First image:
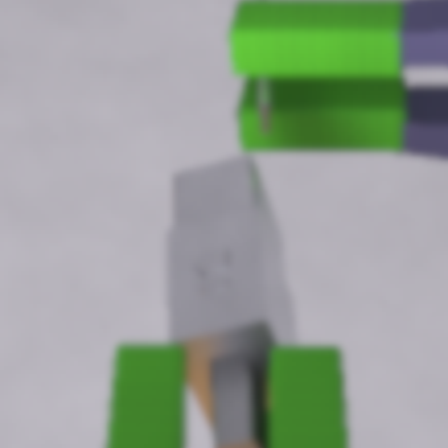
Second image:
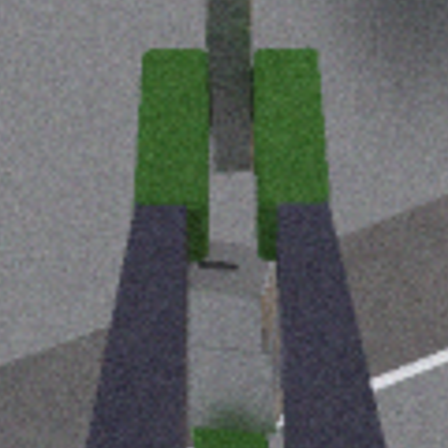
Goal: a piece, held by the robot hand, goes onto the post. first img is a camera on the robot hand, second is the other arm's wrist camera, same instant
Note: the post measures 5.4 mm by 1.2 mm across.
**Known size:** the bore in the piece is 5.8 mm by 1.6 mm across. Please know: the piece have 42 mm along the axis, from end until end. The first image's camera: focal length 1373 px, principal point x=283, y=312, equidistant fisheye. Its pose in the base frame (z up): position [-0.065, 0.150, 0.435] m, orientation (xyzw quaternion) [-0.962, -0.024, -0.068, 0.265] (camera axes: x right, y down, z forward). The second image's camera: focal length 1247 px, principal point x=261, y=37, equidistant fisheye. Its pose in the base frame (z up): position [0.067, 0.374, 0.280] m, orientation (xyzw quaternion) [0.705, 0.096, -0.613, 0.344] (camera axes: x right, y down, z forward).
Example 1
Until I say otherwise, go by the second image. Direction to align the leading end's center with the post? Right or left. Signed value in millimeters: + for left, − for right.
-2.4
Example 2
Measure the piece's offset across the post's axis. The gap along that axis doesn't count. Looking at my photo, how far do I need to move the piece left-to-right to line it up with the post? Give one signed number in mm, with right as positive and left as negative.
+2.4 mm
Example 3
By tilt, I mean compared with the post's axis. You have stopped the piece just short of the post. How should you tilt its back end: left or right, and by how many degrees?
Left, 2°
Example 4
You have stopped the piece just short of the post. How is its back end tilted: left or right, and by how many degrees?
Right, 2°
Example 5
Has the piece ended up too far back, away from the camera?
Yes
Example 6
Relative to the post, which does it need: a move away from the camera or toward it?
toward
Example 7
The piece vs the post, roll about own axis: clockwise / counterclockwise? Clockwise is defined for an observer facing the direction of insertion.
counterclockwise
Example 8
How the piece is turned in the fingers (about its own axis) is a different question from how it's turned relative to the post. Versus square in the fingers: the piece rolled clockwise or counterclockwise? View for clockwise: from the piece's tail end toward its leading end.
counterclockwise
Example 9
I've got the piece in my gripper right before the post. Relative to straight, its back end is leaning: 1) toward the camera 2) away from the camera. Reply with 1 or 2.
1
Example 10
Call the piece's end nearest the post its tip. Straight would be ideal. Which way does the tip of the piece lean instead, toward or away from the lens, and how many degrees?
Away from the lens, 2°
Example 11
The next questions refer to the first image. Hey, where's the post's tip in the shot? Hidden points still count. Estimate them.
x=265, y=120
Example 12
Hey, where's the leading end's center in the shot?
x=227, y=205
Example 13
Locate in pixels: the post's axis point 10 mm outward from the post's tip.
x=266, y=162
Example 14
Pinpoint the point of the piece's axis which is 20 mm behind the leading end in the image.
x=234, y=317
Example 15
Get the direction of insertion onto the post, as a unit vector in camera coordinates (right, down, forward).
[-0.03, -0.68, 0.73]
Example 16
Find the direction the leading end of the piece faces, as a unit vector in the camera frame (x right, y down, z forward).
[-0.07, -0.70, 0.71]
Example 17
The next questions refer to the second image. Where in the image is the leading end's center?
x=218, y=265
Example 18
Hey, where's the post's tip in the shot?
x=233, y=171
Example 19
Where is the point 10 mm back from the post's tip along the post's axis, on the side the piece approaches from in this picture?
x=234, y=229
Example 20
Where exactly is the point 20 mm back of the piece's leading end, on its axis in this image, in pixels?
x=227, y=361
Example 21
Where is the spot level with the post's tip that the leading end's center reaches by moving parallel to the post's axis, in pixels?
x=213, y=146
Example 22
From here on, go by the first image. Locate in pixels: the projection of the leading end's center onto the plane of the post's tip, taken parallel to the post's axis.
x=228, y=107
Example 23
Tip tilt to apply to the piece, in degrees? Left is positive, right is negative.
-2°
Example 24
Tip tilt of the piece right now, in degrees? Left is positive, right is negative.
+2°
